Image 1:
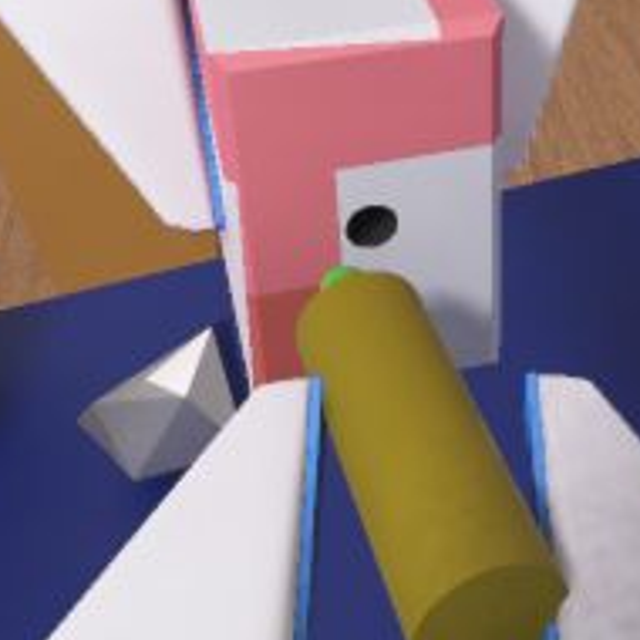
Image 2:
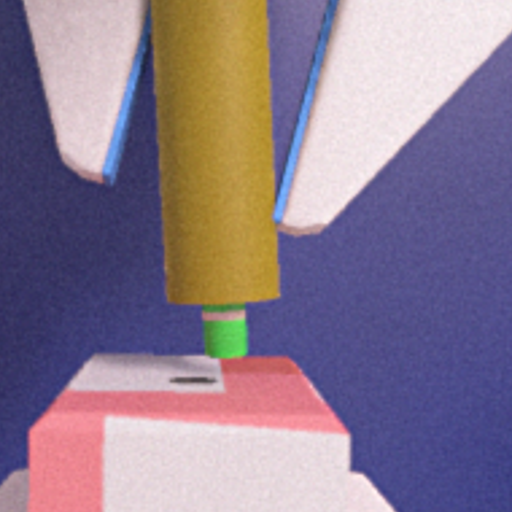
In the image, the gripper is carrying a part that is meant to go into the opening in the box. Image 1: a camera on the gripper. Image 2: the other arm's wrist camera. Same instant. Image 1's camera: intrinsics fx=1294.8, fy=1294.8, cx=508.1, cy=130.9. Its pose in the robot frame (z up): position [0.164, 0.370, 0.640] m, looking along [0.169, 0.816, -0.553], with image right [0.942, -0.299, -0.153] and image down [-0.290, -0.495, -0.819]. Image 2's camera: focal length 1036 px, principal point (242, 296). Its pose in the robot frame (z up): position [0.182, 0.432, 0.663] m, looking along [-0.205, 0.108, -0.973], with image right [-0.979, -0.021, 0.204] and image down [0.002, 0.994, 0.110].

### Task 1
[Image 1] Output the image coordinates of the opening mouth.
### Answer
(371, 226)
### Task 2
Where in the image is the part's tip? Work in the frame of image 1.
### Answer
(343, 284)
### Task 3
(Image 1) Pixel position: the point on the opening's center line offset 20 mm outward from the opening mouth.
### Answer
(440, 417)
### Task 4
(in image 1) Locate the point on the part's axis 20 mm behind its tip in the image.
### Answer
(427, 476)
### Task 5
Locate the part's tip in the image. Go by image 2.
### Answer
(226, 355)
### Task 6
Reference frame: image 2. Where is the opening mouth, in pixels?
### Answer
(192, 380)
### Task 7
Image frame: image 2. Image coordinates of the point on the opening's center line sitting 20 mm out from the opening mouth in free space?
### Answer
(197, 126)
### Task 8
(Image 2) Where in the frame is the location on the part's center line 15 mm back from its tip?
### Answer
(217, 173)
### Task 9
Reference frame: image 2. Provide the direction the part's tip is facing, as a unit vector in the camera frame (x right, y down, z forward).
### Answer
[0.05, 0.99, 0.09]
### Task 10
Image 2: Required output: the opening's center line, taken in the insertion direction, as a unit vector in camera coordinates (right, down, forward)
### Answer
[-0.02, 1.00, 0.06]
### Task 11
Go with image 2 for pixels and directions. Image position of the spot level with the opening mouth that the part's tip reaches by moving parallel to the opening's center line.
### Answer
(225, 374)
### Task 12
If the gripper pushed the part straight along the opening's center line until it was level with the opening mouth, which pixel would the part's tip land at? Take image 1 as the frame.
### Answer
(338, 270)
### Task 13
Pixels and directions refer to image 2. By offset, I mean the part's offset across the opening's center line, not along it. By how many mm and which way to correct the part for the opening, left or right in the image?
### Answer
2.6 mm left
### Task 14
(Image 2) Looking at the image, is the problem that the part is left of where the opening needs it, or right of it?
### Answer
It's right of it.
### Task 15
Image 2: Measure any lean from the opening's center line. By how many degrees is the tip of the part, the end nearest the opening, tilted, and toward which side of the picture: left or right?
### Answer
3.9° to the right
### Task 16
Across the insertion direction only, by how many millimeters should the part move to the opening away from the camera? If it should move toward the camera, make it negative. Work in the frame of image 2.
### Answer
-3.6 mm
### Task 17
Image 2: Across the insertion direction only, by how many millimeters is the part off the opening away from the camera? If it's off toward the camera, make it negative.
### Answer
+3.6 mm
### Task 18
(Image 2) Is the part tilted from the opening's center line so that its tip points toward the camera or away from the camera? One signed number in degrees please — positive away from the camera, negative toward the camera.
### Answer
1.3
